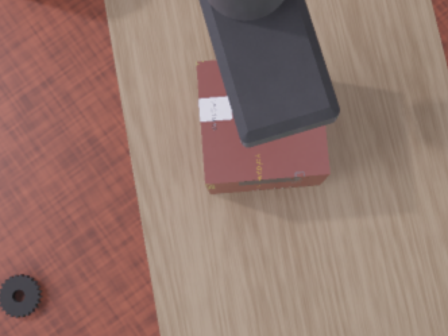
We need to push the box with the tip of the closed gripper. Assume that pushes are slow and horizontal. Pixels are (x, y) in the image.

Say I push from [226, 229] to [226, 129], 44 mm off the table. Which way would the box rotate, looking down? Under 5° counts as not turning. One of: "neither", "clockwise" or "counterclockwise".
clockwise

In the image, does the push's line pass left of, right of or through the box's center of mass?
Left of it

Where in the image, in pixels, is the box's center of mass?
[261, 126]
